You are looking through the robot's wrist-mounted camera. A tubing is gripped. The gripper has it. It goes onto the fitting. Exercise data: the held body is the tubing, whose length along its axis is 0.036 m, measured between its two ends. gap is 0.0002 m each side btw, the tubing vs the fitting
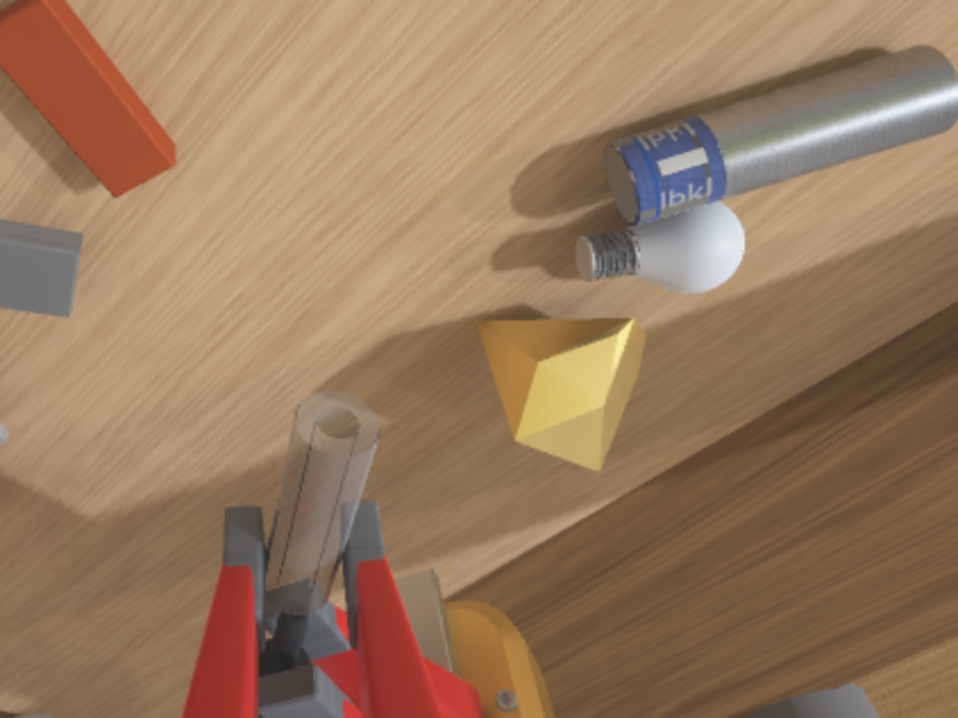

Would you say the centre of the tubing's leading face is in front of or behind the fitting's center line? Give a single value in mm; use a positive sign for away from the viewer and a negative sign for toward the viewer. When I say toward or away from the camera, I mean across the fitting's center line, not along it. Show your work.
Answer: Leading end at (295, 583), fitting at (295, 609)
Gap along the axis ≈ 7.6 mm
Pushed straight on, it lands at (289, 609)
Its miss has a component of 1.8 px toward the viewer
Scale that way ≈ 5.72 px/mm
Offset = 1.8 / 5.72 = 0.3 mm
Final answer: -0.3

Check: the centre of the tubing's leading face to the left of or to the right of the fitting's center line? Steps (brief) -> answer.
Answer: Leading end at (295, 583), fitting at (295, 609)
Gap along the axis ≈ 7.6 mm
Pushed straight on, it lands at (289, 609)
Its miss has a component of 6.6 px to the left
Scale that way ≈ 6.28 px/mm
Offset = 6.6 / 6.28 = 1.1 mm
Final answer: left

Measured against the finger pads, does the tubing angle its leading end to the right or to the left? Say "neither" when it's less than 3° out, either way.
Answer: left

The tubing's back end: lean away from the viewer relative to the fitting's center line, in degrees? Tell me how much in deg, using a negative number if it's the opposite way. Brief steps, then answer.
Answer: If it were straight, the tubing would be seen about 33° from end-on
It's seen about 33° from end-on
Its back end leans 33 - 33 = 0°
Final answer: 0

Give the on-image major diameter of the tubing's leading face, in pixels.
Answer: 72 px

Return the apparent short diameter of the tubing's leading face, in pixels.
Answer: 63 px

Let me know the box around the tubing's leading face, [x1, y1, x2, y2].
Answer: [260, 551, 330, 616]

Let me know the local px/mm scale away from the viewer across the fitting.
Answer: 5.7

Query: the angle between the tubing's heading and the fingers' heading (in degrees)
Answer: 90°

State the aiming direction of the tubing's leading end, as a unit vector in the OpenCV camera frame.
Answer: [-0.14, 0.78, 0.60]

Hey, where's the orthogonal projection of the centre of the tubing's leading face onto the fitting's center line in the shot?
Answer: (302, 583)
